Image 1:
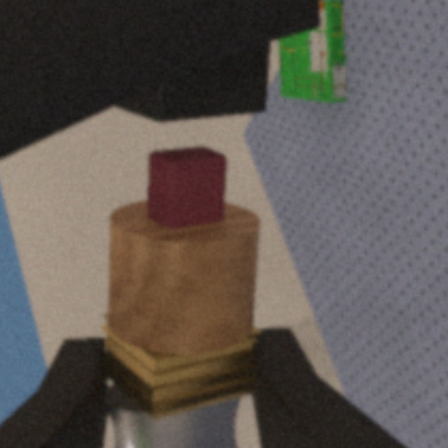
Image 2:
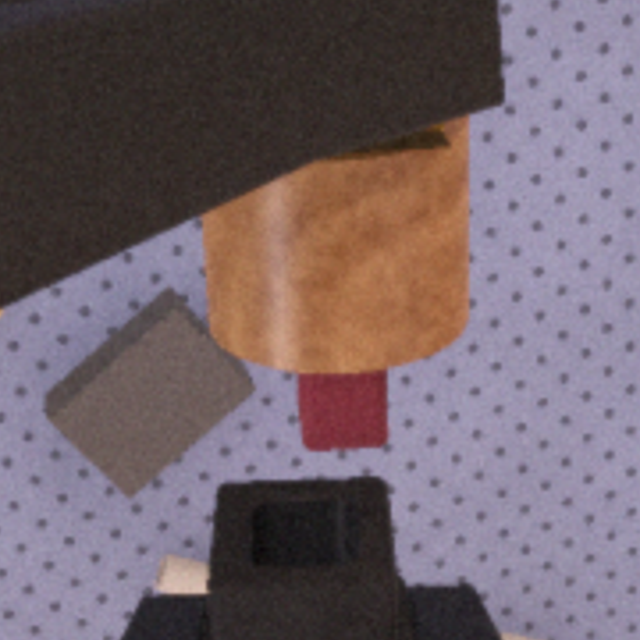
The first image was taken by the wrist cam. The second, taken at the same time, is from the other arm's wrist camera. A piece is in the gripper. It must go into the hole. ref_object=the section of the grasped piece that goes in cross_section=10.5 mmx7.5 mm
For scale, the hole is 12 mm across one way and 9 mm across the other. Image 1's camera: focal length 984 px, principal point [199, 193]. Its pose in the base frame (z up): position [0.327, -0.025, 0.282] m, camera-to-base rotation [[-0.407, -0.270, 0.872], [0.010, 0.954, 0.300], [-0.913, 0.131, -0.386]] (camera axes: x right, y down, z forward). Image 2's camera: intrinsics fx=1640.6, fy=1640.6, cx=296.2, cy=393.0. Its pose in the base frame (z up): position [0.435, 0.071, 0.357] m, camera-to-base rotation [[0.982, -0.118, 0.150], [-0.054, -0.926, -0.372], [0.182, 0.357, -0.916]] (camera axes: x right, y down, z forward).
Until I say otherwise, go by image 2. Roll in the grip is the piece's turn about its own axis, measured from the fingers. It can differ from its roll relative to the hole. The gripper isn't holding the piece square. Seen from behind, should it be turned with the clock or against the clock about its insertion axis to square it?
It should be turned against the clock.
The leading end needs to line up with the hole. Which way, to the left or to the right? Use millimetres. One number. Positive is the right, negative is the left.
-3.9
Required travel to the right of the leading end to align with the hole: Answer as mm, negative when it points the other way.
-3.9
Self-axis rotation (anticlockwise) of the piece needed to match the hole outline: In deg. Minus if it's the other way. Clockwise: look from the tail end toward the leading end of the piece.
-3
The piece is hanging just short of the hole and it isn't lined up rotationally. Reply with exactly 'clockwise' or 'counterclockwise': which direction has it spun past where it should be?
counterclockwise
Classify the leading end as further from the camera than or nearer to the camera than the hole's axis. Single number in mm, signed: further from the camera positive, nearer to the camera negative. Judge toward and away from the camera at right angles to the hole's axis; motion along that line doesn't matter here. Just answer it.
3.9
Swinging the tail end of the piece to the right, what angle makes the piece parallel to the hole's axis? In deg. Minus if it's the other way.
0
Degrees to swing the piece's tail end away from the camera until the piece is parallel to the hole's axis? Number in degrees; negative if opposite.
0
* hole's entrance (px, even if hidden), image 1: [183, 107]
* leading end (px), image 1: [188, 153]
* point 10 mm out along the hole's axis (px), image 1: [180, 174]
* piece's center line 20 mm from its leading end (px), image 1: [182, 276]
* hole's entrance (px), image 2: [302, 528]
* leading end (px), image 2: [342, 424]
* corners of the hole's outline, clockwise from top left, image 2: [253, 497], [350, 493], [354, 561], [249, 565]
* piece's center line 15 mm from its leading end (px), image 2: [336, 266]
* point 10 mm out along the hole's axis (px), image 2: [297, 427]
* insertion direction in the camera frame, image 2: [0.04, 0.90, 0.43]
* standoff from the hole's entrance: 8.2 mm
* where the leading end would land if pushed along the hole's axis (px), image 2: [344, 504]
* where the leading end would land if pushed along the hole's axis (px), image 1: [190, 100]
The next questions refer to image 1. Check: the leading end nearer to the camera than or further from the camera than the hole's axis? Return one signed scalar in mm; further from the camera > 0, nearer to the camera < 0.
5.5
